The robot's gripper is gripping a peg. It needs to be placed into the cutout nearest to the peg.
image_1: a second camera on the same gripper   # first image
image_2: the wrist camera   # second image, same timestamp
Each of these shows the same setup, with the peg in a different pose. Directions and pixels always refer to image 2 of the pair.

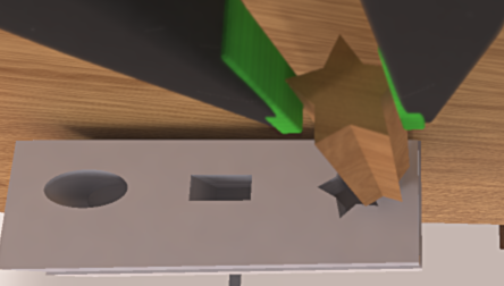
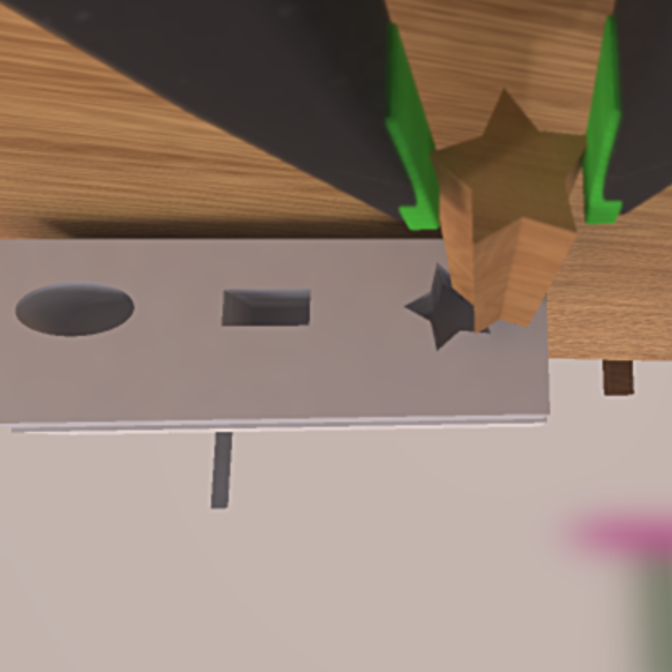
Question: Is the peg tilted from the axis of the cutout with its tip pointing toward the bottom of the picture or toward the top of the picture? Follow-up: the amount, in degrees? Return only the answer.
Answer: up, 2°
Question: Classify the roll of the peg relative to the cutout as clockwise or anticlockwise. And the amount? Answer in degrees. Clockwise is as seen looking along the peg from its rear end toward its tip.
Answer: clockwise, 11°

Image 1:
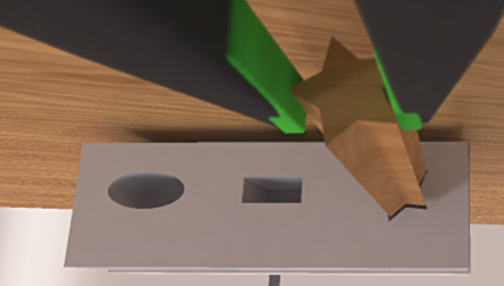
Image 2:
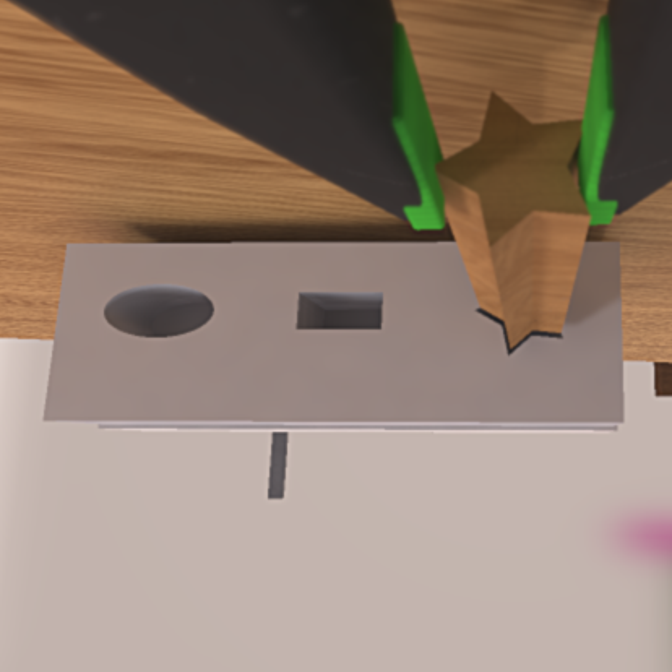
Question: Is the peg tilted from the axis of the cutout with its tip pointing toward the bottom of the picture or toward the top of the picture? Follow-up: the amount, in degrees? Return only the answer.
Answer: 0°
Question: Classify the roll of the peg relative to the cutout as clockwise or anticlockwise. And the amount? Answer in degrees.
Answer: 0°

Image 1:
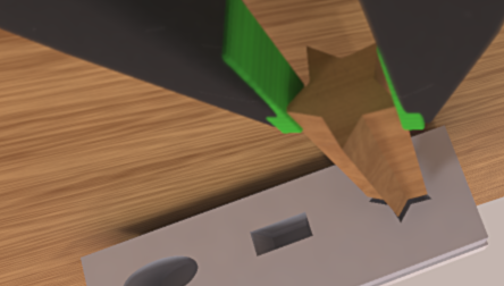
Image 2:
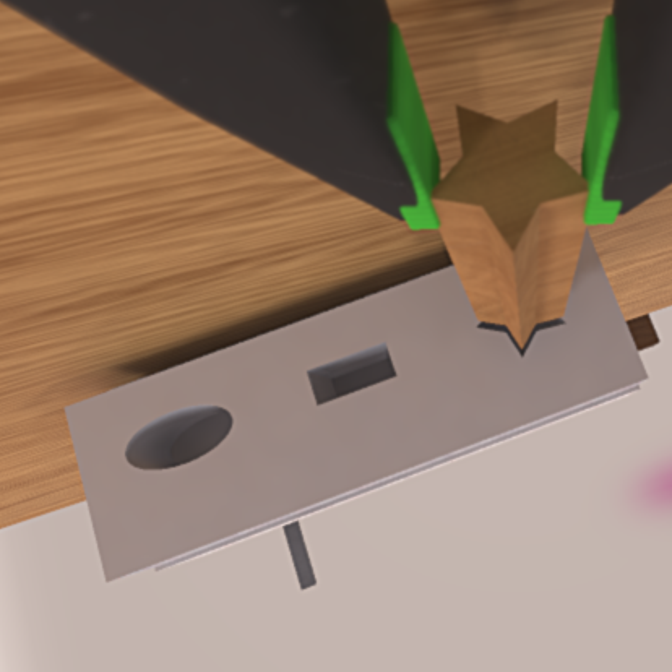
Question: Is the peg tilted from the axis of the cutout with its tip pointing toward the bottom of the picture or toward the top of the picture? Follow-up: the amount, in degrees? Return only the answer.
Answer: 0°
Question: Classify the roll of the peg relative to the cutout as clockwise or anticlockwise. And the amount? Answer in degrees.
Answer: 0°

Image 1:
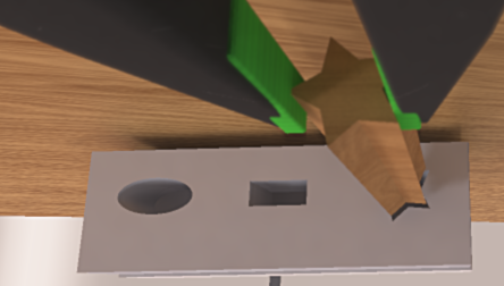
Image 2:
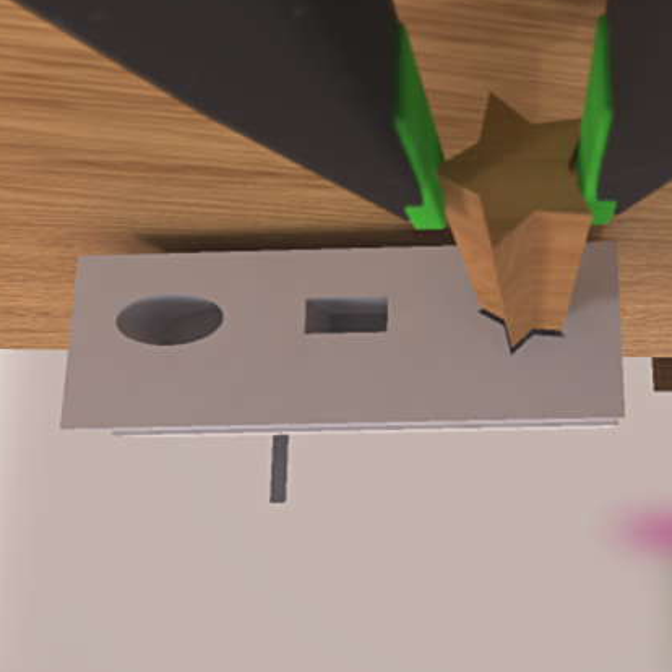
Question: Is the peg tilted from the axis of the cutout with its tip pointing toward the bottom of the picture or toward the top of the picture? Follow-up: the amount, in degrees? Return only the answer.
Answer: 0°
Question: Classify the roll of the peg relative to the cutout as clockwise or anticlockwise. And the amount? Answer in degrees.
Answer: 0°
